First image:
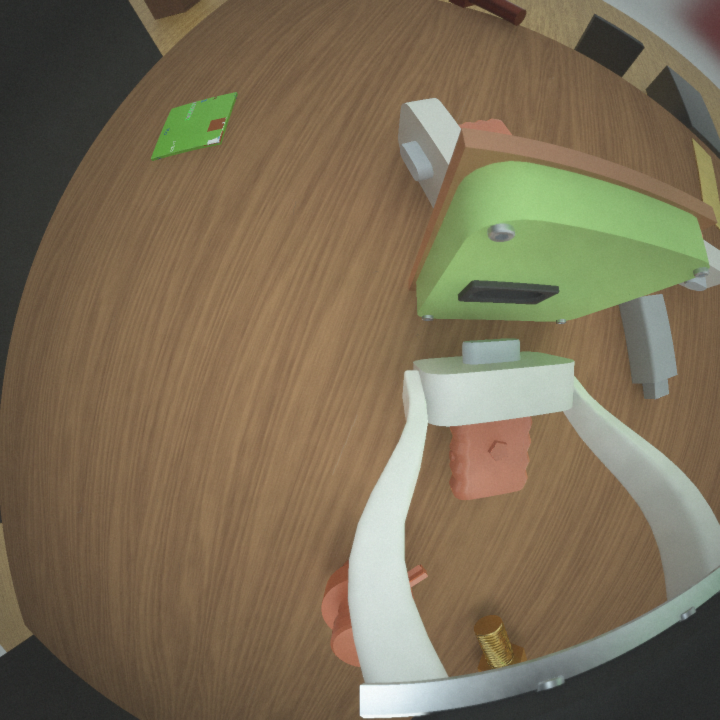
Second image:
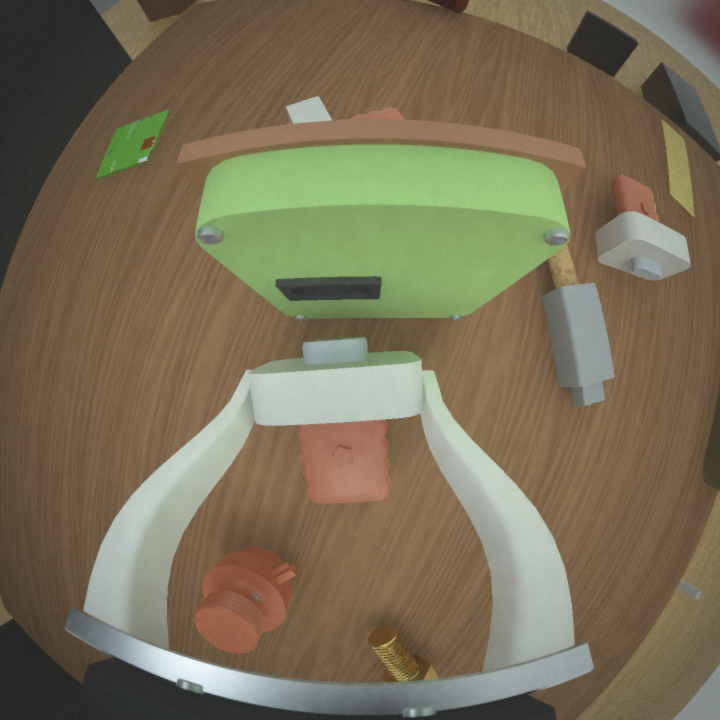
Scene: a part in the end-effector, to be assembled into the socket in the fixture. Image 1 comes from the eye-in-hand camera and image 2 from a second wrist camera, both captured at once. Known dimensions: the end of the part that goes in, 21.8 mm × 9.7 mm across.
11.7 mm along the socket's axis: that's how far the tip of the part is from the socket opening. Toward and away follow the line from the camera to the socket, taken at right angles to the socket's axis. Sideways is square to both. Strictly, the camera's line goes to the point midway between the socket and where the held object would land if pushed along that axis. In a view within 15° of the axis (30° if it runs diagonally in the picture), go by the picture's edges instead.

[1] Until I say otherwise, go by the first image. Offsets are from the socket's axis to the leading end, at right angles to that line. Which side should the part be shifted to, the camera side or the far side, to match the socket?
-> The camera side, 14.3 mm.

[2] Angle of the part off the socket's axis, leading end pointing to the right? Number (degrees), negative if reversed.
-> +1

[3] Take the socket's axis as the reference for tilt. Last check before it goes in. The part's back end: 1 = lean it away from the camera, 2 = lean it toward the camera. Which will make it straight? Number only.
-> 2

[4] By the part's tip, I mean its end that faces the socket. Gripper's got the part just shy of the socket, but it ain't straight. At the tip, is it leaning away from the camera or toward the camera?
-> Toward

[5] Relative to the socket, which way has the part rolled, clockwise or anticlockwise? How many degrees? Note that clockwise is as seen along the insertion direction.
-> clockwise, 1°

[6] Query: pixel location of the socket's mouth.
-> [508, 296]

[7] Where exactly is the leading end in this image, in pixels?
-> [491, 340]

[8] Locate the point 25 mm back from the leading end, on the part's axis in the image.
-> [492, 409]

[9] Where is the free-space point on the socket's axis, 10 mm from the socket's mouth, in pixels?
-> [510, 328]

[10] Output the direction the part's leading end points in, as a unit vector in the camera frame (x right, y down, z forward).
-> [-0.07, -0.99, -0.12]

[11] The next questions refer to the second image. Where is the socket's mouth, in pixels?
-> [330, 292]

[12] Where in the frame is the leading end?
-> [334, 339]

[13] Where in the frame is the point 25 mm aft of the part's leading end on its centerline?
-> [340, 411]

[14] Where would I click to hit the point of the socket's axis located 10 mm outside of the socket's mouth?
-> [330, 326]

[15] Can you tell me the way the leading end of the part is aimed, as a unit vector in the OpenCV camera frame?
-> [-0.07, -0.99, -0.12]

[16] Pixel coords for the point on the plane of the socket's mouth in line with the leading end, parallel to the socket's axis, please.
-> [334, 305]

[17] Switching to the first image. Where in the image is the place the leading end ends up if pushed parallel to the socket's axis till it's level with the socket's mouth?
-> [489, 307]

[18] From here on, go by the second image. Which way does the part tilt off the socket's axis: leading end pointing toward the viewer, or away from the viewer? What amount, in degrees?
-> toward, 11°
